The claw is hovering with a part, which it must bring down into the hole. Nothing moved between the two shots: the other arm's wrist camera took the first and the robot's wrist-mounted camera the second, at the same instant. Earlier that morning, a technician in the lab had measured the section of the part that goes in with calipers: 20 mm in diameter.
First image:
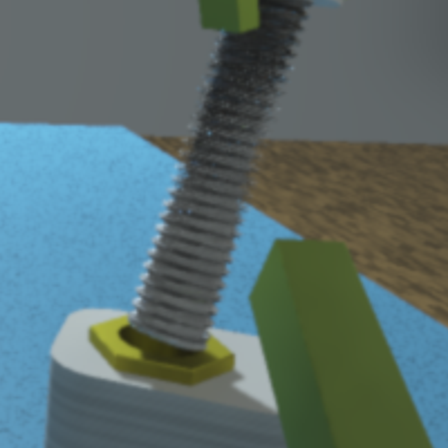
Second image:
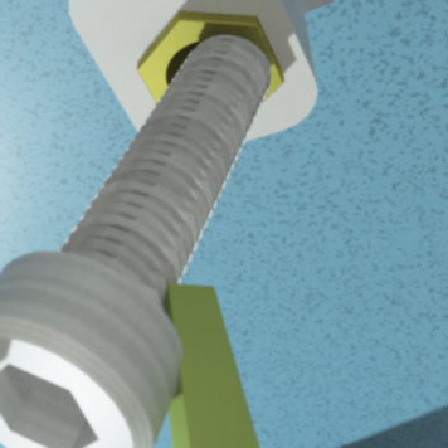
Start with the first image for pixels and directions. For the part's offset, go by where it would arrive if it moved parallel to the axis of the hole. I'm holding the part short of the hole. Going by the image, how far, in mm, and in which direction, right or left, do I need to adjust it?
1.1 mm, left
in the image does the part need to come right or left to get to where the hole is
left
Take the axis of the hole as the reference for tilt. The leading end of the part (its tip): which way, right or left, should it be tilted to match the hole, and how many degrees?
Right, 11°
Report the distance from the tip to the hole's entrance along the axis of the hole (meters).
0.0035 m
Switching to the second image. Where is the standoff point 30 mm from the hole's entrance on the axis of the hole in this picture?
(206, 153)
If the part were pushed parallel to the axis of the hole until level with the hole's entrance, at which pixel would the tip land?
(228, 63)
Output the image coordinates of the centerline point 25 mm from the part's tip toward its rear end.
(199, 124)
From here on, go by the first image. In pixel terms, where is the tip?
(165, 334)
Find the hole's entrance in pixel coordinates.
(160, 339)
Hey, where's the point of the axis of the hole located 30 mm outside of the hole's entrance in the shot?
(170, 222)
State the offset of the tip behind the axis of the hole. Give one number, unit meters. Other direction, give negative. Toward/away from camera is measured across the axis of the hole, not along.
-0.0056
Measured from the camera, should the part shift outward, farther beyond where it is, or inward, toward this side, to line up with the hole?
Outward
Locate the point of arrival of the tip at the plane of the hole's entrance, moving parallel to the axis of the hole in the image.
(164, 348)
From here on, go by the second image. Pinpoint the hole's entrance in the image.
(208, 76)
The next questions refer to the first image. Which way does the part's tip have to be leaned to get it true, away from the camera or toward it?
Away
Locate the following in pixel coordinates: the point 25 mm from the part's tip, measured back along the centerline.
(196, 236)
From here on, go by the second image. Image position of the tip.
(228, 71)
